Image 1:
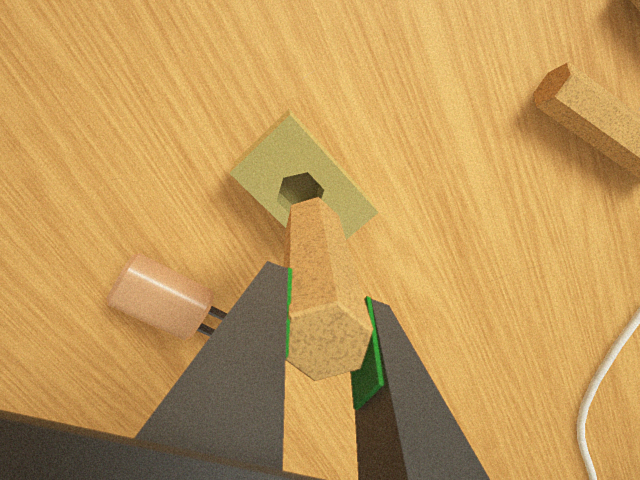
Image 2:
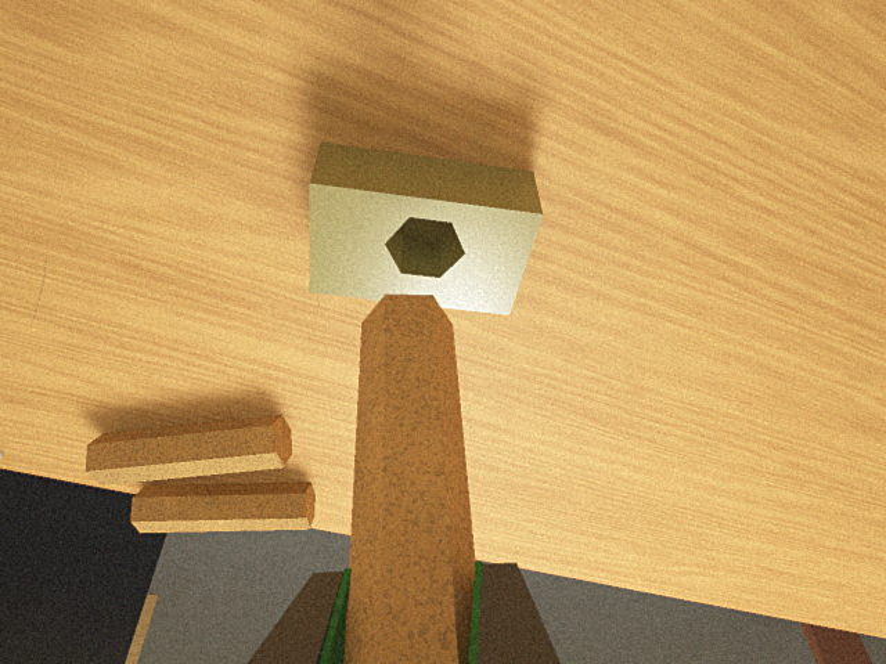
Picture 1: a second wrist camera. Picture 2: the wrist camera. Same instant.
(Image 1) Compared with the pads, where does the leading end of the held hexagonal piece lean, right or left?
right
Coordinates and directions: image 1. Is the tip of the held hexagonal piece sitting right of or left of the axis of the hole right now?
right
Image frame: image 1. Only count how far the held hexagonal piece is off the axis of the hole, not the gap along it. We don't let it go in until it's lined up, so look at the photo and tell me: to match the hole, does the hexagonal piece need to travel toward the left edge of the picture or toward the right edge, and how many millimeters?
Toward the left edge, 3 mm
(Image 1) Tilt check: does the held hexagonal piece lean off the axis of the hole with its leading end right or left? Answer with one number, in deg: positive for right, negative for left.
1
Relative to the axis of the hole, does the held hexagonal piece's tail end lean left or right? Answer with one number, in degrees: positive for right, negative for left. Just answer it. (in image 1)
-1
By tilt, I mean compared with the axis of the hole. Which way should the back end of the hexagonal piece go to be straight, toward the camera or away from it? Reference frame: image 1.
Away from the camera, by 2°.
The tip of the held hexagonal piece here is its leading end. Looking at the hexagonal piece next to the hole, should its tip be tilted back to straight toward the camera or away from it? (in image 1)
Its tip should be tilted back toward the camera.
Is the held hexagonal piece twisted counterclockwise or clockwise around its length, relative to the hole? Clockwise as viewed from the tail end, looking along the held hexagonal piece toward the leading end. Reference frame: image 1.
counterclockwise
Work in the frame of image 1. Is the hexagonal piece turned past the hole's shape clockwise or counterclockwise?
counterclockwise
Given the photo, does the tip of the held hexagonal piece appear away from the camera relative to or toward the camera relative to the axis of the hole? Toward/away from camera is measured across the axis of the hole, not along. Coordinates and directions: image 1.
away
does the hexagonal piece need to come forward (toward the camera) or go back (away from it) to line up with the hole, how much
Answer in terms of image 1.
forward, 3 mm
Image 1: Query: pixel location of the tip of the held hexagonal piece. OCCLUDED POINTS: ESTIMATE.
x=311, y=222
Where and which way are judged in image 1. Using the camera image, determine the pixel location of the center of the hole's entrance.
x=300, y=195
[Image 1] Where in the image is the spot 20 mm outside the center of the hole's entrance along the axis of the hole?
x=302, y=209
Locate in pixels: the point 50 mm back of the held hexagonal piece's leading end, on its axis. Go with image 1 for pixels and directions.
x=318, y=277
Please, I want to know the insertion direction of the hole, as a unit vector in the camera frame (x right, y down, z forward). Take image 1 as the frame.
[-0.08, -0.41, 0.91]
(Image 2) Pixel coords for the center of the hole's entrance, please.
x=425, y=249
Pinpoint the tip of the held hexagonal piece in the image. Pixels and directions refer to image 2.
x=407, y=321
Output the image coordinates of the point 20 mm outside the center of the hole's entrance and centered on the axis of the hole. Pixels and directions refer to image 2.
x=424, y=296
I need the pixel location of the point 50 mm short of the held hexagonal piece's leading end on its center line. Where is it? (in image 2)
x=411, y=507
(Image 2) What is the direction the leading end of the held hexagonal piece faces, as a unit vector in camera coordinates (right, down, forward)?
[-0.05, -0.73, 0.69]
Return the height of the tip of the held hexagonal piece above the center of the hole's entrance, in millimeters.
29 mm
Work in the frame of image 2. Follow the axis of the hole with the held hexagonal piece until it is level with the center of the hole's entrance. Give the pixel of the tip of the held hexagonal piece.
x=410, y=249
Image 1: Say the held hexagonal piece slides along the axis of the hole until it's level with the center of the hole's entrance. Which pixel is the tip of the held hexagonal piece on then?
x=307, y=200
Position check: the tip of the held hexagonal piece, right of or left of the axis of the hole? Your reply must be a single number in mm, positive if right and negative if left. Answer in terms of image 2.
-4
